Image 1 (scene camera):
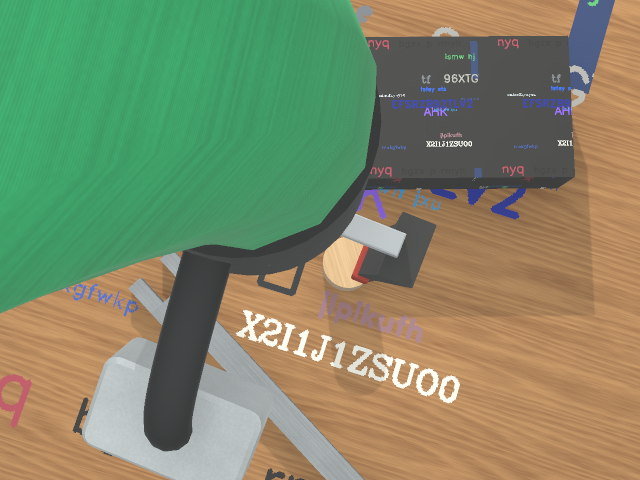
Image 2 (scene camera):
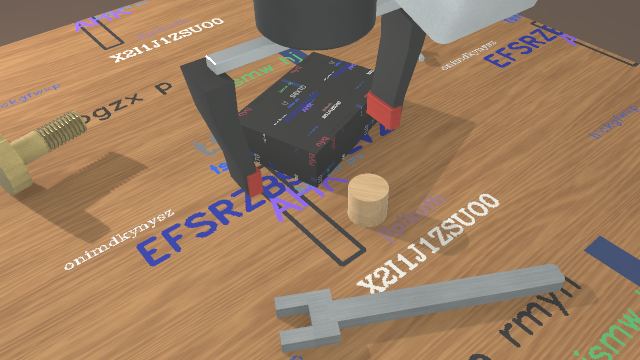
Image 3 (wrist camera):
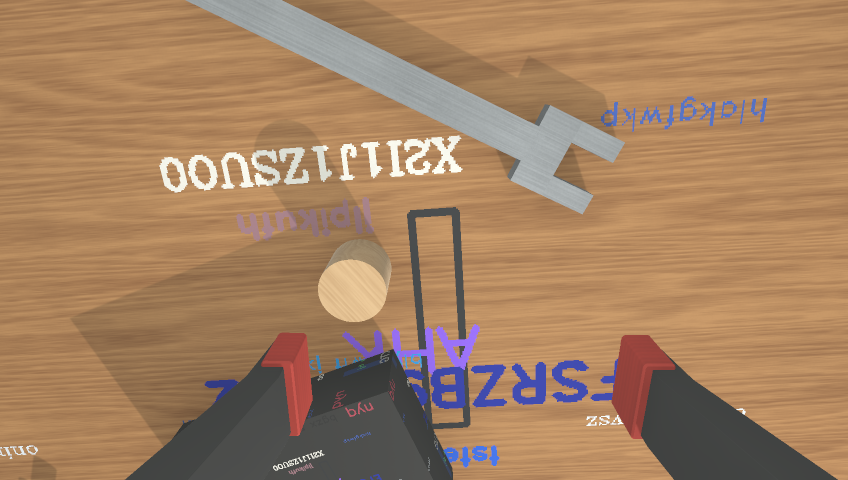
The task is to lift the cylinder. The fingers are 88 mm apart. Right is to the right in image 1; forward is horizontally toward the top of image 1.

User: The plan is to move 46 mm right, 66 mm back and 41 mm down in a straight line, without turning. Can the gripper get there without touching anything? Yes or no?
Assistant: Yes
